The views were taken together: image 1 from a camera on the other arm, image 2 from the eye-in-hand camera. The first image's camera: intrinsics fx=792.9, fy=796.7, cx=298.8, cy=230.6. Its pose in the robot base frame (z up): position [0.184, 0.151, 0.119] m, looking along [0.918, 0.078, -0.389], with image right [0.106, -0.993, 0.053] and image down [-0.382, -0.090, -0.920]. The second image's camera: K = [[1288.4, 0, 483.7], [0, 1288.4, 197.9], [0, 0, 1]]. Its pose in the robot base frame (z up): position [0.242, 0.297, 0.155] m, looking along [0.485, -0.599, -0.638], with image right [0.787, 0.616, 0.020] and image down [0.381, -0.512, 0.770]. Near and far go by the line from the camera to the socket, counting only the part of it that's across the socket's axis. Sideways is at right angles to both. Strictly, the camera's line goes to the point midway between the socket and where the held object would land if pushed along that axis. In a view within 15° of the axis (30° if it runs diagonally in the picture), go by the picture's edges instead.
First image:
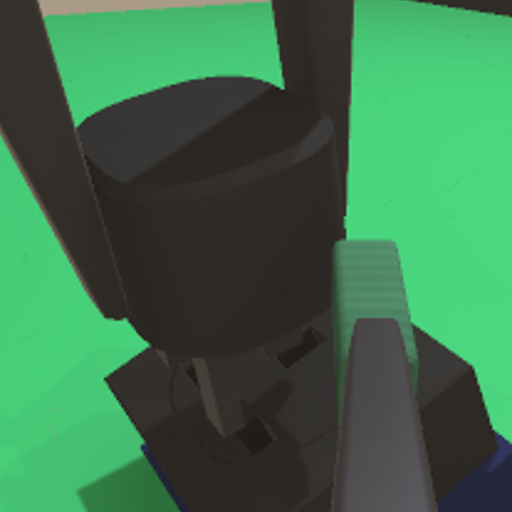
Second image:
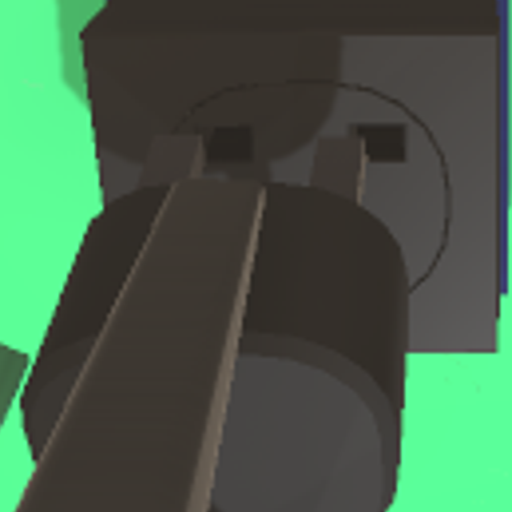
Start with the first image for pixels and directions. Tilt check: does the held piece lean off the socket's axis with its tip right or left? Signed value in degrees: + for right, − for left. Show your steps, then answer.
Tip at (245, 365)
30 mm back along its center line: (215, 223)
If it were straight, that would be at (175, 241)
The difference has a component of 43.2 px right
At about 6.24 px/mm, that's 43.2 / 6.24 = 6.9 mm
Its rear end leans asin(6.9 / 30) = 13° that way, so its tip points left
So: -13
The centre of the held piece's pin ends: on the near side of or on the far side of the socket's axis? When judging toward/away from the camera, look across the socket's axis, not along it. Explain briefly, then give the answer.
The first image: tip at (245, 365), socket at (267, 370)
The second image: tip at (268, 201), socket at (304, 203)
Let g be the gap along the axis, d the offset away from the first image's camera, and s the offset to the right in the first image
s ≈ -3.2 mm
In the first image it looks 2.7 mm out along the axis: 0.74 g + 0.68 d + 0.01 s = 2.7
In the second image it looks -4.9 mm across the axis (right is positive): 0.99 d + 0.1 s = -4.9
Solving: g = 7.9 mm, d = -4.6 mm
So: Near side
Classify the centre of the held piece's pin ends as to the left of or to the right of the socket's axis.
Left
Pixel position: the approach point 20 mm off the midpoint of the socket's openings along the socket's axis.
(227, 296)
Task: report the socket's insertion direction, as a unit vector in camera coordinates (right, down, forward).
[0.33, 0.75, 0.57]
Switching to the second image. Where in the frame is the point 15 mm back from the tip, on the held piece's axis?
(253, 271)
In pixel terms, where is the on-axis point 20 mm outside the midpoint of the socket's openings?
(288, 265)
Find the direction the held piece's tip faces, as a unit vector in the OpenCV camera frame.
[0.00, -0.61, 0.79]
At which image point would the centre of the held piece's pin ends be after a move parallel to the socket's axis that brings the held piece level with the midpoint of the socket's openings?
(275, 179)
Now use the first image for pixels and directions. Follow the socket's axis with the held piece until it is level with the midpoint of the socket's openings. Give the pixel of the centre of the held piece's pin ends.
(260, 393)
